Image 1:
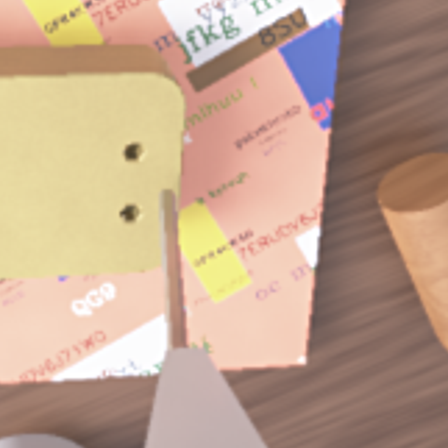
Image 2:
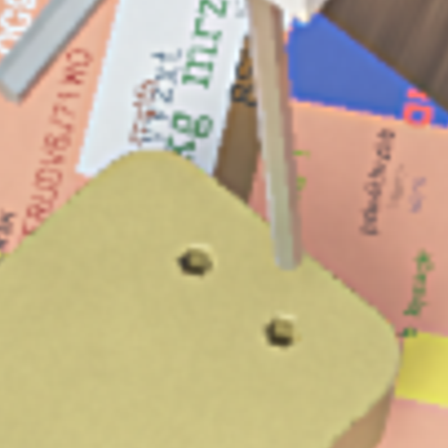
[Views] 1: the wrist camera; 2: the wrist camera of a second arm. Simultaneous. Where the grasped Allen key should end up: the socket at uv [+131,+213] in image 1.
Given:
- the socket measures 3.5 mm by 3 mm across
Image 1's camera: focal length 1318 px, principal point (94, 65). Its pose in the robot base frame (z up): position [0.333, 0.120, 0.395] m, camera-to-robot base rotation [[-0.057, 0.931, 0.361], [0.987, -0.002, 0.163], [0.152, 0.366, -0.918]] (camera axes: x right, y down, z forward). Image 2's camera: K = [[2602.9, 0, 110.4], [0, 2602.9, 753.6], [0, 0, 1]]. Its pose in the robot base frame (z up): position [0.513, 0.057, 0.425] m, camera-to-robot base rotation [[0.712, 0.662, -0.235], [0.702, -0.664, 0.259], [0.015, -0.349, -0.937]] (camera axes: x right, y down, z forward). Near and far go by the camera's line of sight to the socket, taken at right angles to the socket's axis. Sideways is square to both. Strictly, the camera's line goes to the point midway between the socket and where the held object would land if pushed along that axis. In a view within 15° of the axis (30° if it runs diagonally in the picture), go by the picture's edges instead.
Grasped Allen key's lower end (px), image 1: (166, 195)
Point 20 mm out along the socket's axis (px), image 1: (154, 274)
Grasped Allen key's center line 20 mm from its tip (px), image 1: (171, 254)
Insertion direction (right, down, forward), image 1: [-0.15, -0.37, 0.92]
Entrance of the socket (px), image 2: (282, 330)
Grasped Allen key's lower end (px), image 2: (288, 258)
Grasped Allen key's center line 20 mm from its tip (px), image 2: (280, 167)
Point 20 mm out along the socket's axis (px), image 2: (299, 220)
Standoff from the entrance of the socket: 2.1 mm
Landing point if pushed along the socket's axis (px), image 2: (287, 269)
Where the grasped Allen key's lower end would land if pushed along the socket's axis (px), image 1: (164, 189)

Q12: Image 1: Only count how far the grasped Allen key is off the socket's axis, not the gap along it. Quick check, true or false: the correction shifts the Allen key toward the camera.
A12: False

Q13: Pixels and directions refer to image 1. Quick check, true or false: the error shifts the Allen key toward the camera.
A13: True

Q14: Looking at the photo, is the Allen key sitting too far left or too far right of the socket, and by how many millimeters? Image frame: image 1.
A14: Too far right, 6.7 mm

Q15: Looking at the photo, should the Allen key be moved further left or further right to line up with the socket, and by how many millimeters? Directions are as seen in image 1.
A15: Further left, 6.7 mm

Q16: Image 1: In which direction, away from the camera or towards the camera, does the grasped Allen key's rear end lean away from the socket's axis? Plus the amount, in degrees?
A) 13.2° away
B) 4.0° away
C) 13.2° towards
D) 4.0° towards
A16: D

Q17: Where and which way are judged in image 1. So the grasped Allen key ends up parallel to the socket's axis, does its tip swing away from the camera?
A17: No

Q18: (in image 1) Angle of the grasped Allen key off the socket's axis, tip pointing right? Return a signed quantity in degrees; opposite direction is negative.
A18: 9.0

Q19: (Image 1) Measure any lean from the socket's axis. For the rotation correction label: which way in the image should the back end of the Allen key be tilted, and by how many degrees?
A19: Right, 9.0°

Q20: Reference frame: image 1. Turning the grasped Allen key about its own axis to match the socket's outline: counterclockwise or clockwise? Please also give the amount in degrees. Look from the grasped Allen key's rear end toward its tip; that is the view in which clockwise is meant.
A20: Can't tell exactly from this view: somewhere between 26.0° clockwise and 11.0° counterclockwise. A closer look or another angle would help.
